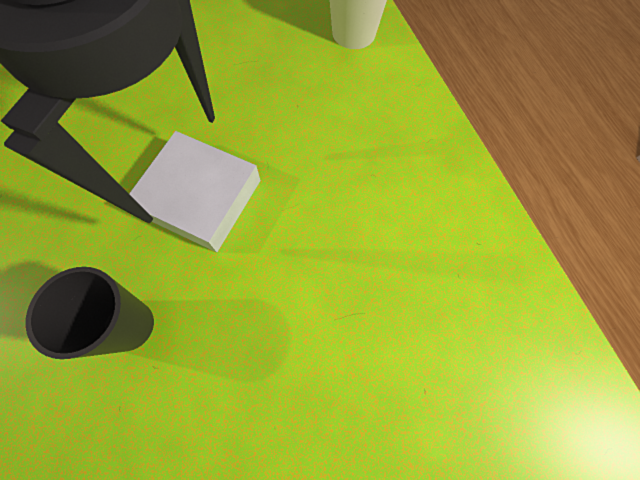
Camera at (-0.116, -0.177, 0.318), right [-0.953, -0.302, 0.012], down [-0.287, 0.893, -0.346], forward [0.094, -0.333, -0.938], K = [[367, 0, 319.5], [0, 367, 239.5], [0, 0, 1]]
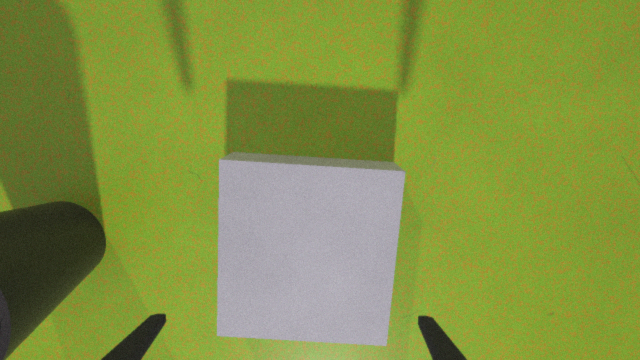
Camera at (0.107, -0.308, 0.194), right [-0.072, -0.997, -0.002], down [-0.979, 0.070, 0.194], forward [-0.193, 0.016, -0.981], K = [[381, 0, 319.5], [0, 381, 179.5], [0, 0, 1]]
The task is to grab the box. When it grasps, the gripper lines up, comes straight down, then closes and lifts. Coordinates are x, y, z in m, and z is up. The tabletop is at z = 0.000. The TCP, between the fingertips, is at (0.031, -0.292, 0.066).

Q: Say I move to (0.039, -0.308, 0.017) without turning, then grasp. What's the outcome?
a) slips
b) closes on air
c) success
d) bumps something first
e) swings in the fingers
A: d
